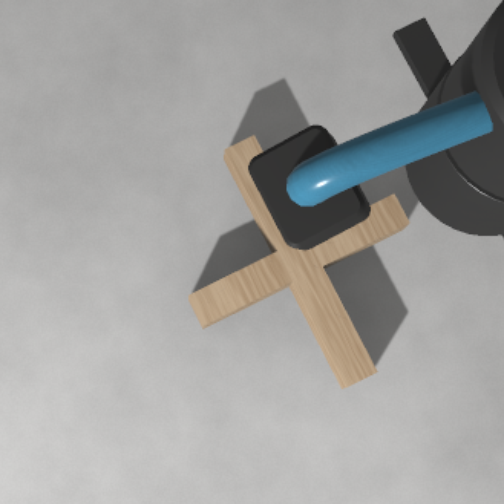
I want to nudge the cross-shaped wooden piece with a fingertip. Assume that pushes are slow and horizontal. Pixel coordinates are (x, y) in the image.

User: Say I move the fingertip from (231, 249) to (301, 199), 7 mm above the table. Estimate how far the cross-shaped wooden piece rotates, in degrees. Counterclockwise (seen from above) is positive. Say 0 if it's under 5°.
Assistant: -23
